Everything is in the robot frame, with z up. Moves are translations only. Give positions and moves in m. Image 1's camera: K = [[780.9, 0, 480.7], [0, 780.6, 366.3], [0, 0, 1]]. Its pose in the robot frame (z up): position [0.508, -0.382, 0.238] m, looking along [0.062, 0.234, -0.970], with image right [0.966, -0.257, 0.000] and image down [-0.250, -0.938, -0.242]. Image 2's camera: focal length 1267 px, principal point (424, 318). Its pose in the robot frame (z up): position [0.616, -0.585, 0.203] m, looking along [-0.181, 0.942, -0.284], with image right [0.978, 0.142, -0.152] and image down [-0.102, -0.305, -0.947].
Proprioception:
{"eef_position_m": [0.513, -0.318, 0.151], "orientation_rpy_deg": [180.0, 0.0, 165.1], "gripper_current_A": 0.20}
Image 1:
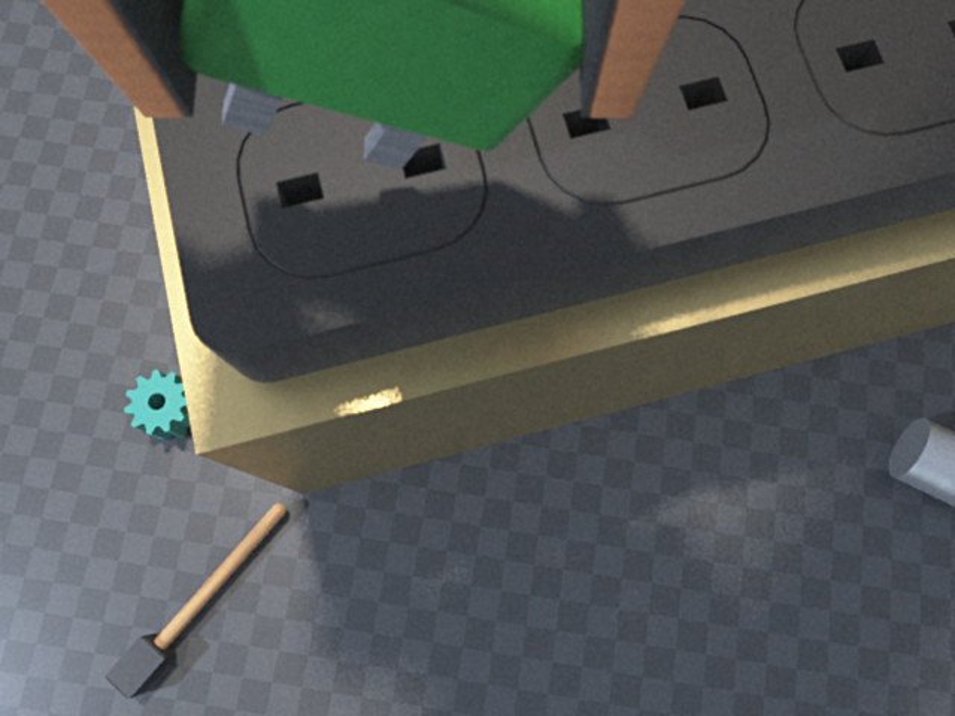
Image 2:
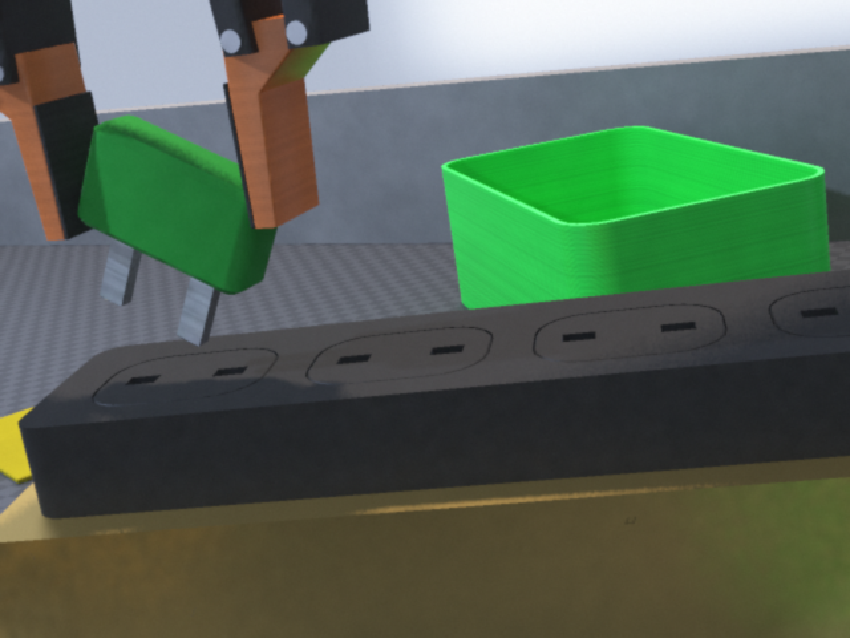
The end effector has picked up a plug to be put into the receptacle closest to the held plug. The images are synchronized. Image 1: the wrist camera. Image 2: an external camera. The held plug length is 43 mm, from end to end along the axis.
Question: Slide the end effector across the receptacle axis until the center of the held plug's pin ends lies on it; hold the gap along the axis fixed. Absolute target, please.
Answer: [0.518, -0.318, 0.151]

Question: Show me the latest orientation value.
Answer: [180.0, 0.0, 165.1]
